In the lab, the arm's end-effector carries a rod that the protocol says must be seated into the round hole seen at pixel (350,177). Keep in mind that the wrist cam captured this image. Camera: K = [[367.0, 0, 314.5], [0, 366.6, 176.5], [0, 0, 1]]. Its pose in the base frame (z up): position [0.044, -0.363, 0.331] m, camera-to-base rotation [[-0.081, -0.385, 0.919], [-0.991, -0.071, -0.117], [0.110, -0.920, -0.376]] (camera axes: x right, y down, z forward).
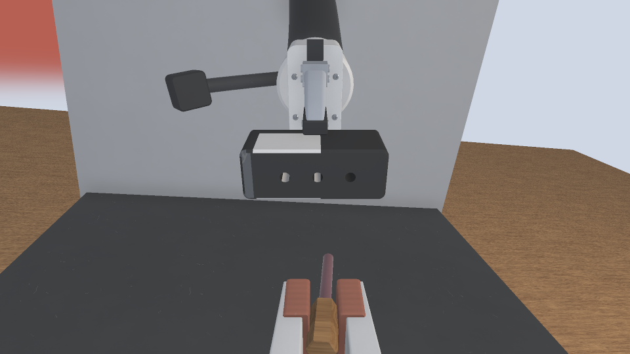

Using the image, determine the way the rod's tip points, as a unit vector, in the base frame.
[0.99, -0.16, -0.04]
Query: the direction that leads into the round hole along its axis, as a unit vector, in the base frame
[0.99, -0.07, 0.07]
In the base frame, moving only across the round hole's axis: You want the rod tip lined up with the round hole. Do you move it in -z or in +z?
+z
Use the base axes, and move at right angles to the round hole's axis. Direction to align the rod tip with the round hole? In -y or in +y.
-y
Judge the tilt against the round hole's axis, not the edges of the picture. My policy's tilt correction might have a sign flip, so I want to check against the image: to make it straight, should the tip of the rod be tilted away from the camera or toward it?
The tip should be tilted toward the camera.
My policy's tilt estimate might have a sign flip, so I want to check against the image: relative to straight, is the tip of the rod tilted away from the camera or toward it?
The tip is tilted away from the camera.
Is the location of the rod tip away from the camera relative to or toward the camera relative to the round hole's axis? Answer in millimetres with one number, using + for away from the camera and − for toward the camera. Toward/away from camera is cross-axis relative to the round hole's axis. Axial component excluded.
28.6
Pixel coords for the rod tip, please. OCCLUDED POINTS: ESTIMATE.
(328, 257)
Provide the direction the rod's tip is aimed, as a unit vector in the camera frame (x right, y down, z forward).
[0.07, -0.33, 0.94]
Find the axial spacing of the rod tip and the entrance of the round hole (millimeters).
21.1
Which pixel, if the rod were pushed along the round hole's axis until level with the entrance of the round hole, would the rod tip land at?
(326, 230)
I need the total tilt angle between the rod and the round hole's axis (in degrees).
8
